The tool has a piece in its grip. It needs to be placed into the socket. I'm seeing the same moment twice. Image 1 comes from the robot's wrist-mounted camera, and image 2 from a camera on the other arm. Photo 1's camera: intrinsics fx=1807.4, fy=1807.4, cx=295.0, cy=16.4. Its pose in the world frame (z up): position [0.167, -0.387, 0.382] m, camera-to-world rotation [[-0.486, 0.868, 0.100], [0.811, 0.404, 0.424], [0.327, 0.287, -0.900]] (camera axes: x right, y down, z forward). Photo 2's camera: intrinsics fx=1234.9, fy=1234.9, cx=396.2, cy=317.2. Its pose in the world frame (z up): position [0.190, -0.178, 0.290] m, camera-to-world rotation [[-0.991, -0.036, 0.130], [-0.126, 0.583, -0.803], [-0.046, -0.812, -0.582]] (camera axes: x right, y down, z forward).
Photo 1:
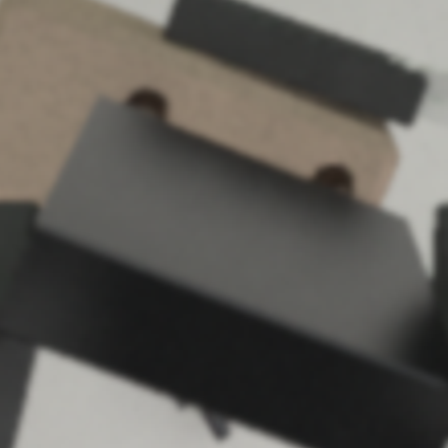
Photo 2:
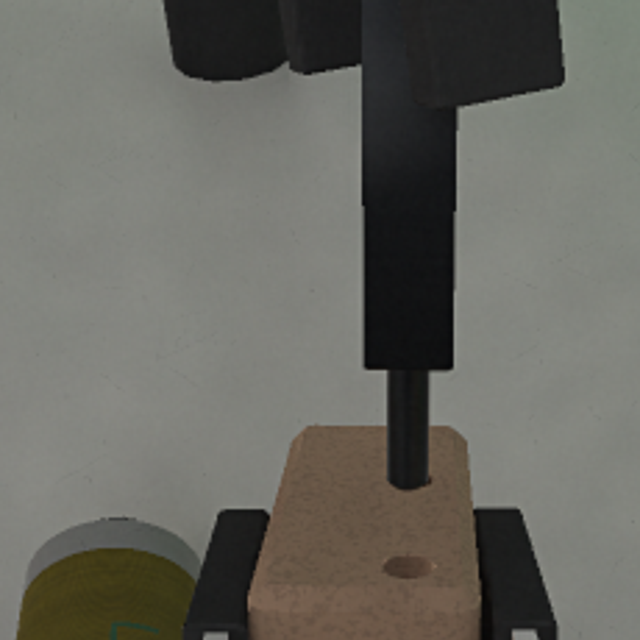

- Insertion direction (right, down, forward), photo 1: [-0.03, -0.13, 0.99]
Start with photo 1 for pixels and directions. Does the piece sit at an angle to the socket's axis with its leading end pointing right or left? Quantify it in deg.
0°
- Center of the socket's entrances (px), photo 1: (239, 148)
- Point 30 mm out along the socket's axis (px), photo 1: (239, 203)
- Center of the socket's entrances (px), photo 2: (409, 519)
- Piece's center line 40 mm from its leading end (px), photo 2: (411, 120)
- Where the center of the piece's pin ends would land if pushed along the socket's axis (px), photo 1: (238, 148)
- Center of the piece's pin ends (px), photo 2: (409, 444)
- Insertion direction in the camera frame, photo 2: [0.00, 0.96, 0.27]
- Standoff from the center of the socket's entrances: 10 mm
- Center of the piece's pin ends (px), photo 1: (238, 165)
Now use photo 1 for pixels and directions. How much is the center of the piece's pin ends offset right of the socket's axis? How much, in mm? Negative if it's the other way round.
0
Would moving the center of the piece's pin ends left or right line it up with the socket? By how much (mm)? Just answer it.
0 mm
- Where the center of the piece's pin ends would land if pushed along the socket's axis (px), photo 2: (408, 518)
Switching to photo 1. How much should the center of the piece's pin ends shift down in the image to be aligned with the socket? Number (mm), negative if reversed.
0
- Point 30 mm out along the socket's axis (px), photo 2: (409, 289)
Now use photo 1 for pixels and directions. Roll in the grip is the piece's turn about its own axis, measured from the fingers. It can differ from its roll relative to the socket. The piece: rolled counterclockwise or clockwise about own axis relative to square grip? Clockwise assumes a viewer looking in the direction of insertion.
Clockwise
